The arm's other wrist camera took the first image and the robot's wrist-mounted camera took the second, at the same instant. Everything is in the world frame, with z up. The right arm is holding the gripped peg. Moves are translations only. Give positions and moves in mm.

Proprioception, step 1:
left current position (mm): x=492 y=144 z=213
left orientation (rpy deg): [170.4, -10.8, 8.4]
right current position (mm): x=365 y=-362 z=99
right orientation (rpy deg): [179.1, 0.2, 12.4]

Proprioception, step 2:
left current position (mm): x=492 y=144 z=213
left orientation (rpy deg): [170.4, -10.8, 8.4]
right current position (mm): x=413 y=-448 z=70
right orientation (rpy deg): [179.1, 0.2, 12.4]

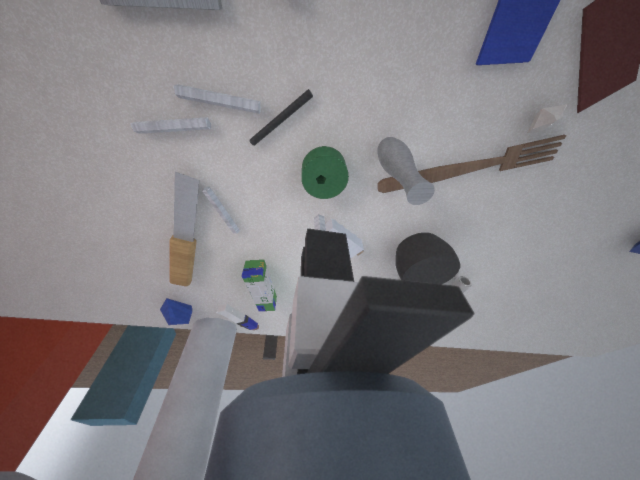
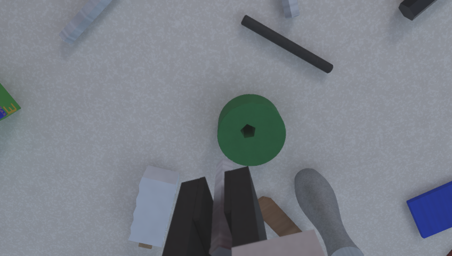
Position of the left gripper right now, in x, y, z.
x=492 y=144 z=213

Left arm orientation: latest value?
[170.4, -10.8, 8.4]
